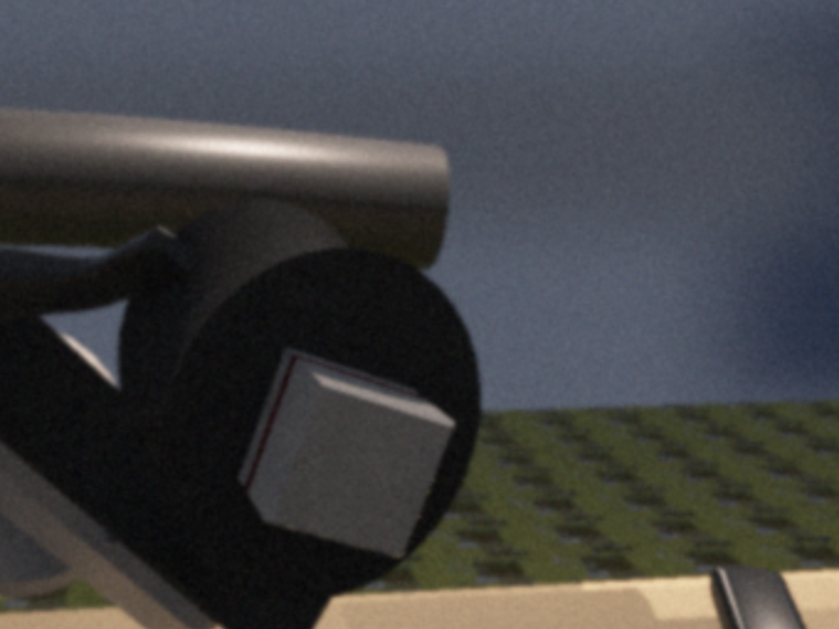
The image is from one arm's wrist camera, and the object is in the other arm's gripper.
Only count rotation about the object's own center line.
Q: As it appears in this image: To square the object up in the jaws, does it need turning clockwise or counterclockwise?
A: Clockwise
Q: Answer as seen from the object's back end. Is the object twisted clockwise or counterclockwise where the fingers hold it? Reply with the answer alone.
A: Clockwise
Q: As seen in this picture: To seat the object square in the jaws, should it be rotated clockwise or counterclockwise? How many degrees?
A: 27° clockwise
